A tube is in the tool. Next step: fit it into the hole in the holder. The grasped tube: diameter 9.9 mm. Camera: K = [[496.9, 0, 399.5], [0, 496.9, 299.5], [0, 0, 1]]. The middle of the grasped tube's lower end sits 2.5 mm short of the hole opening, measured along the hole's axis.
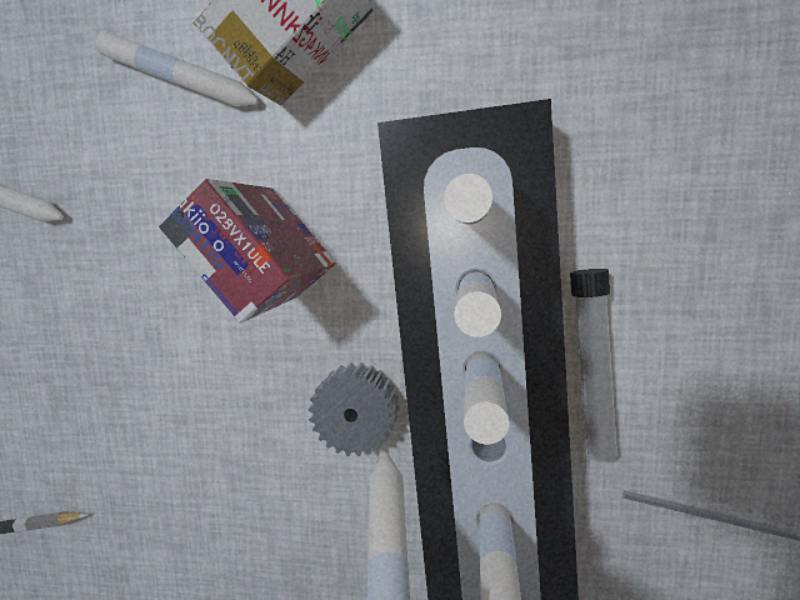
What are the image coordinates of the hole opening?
x=489, y=447
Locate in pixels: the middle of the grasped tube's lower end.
x=386, y=456
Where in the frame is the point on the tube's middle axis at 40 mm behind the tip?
x=388, y=581
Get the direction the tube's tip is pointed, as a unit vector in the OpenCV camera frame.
[-0.04, -0.47, 0.88]
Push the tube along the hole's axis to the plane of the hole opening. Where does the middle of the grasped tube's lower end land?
x=387, y=453
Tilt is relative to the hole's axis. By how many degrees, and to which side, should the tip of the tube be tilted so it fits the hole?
12° to the right
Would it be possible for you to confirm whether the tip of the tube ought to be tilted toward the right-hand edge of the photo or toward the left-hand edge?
It ought to be tilted toward the right-hand edge.
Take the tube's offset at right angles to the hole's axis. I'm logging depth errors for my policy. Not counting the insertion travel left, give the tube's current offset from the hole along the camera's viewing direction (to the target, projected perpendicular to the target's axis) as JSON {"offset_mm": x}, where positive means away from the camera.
{"offset_mm": 8}
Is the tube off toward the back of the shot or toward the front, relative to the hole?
Toward the back
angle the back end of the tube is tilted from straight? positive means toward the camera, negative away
-17°
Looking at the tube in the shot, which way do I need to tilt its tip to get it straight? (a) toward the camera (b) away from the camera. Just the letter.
b
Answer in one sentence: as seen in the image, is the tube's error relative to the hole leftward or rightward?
Its error is leftward.
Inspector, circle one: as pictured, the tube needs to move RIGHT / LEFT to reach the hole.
Right
